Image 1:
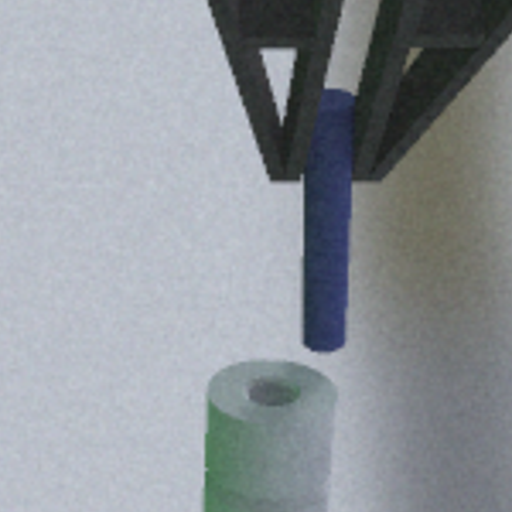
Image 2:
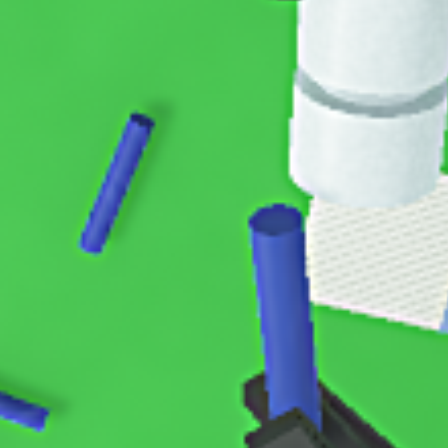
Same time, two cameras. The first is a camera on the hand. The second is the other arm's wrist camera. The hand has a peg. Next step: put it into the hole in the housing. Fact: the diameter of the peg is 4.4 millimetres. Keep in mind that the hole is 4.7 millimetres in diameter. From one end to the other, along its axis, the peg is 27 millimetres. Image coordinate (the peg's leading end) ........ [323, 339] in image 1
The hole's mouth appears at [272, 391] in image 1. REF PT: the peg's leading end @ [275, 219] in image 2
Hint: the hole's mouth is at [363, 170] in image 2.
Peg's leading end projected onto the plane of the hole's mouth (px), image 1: [322, 352]
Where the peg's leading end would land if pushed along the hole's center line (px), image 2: [276, 204]
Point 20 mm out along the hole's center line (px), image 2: [345, 365]
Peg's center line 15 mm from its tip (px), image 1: [327, 211]
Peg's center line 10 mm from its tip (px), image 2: [285, 316]
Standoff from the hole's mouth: 1.5 mm

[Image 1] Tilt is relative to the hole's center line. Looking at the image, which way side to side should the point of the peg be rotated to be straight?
Left

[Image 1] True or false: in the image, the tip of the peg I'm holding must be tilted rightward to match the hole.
False

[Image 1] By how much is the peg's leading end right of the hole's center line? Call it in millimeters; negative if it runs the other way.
4.7

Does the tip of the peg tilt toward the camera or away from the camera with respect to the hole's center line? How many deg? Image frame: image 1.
8.5 degrees away

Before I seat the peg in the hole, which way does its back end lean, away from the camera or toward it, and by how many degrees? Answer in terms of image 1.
Toward the camera, by 8.5 degrees.
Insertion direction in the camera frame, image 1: [0.01, 0.87, 0.50]
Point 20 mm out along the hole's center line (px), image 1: [283, 198]

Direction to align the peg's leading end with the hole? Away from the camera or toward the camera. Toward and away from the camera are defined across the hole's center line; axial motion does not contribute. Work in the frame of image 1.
Toward

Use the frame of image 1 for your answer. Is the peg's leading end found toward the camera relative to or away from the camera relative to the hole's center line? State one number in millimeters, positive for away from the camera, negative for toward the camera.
8.4

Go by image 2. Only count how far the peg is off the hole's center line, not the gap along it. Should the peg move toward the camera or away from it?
away

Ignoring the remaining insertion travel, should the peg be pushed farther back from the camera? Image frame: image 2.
Yes.
